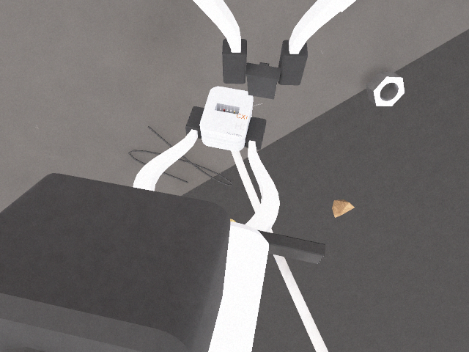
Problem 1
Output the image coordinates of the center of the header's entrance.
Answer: (227, 108)

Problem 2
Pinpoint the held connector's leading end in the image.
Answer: (261, 93)

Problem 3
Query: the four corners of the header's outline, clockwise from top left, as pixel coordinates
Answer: (216, 102), (240, 107), (238, 114), (214, 110)

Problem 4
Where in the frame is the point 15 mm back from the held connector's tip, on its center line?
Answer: (262, 82)

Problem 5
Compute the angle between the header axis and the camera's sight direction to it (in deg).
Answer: 36

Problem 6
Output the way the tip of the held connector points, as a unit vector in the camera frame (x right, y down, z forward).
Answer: [0.06, 0.07, 1.00]

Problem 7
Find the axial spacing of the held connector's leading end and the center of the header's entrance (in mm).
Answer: 21.7

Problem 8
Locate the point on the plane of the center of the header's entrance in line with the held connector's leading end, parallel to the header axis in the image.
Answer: (258, 118)

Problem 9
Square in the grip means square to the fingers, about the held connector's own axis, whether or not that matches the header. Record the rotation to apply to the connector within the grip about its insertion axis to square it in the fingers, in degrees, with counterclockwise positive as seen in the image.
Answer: +9°

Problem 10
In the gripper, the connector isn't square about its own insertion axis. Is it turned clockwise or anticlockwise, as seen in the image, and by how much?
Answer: clockwise, 9°

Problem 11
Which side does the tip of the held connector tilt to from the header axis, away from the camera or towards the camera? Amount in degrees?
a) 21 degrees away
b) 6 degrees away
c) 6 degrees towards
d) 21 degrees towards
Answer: a

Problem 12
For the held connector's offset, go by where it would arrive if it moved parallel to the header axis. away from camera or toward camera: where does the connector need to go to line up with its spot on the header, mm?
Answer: away from camera, 5.4 mm
